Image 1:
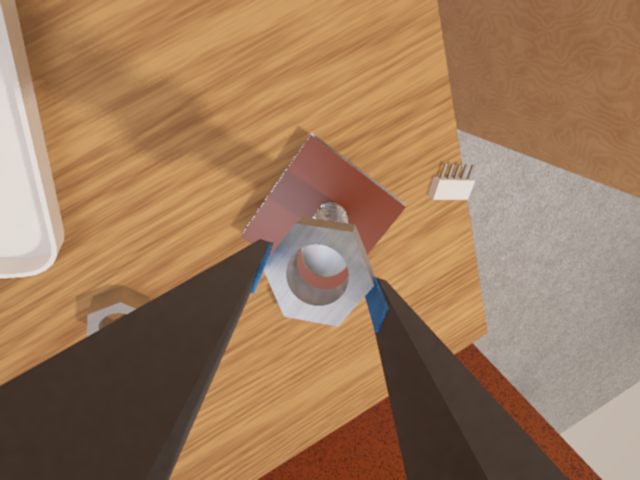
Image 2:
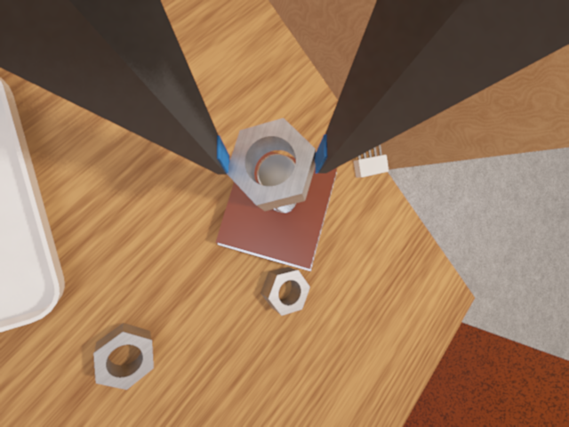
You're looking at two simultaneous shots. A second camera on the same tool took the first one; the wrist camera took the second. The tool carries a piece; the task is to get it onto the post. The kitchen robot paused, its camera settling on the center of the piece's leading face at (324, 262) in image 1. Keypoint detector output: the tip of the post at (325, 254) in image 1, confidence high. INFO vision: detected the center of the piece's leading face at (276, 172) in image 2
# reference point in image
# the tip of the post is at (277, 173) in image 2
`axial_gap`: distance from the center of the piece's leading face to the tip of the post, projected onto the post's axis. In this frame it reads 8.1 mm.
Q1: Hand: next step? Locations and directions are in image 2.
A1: Tilt the piece's back end 6 degrees to the right, pivoting on its leading end. Move the piece 1.5 mm toward the top of the picture. Then slide it straight on.
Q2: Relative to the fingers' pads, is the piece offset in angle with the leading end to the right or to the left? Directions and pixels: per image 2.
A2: Right
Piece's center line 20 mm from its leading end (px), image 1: (317, 275)
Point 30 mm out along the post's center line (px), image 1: (322, 276)
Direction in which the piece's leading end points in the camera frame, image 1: [0.14, -0.19, 0.97]
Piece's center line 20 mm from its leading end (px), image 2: (270, 161)
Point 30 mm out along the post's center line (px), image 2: (273, 157)
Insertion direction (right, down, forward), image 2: [0.03, 0.12, 0.99]
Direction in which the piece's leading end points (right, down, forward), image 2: [0.13, 0.13, 0.98]
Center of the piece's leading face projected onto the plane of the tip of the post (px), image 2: (277, 175)
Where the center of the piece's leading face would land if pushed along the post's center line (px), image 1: (324, 257)
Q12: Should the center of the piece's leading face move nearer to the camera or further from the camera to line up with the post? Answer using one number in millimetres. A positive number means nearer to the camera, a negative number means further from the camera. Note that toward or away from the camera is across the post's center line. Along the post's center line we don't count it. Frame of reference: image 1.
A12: 1.5
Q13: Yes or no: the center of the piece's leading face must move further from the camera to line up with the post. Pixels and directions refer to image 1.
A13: No
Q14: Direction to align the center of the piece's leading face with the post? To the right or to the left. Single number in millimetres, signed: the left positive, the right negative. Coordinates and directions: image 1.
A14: -0.2
